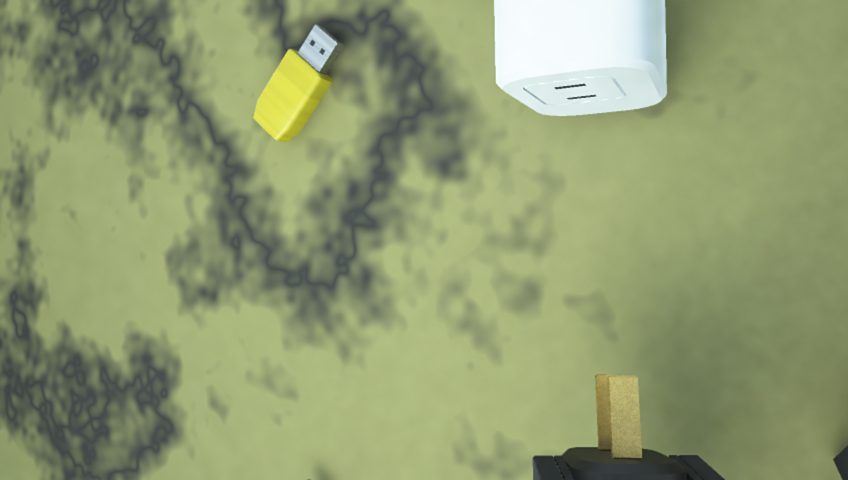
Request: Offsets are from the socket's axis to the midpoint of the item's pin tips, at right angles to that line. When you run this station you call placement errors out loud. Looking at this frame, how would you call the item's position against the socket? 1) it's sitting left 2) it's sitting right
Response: 2
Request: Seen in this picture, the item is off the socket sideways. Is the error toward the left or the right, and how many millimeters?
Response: Toward the right, 7.7 mm
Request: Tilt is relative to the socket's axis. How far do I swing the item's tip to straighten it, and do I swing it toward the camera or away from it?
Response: 11.0°, toward the camera
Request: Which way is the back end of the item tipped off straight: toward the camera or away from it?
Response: The back end is tipped toward the camera.
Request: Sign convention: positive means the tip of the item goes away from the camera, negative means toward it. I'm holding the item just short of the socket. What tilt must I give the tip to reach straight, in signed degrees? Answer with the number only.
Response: -11.0
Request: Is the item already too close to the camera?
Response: Yes
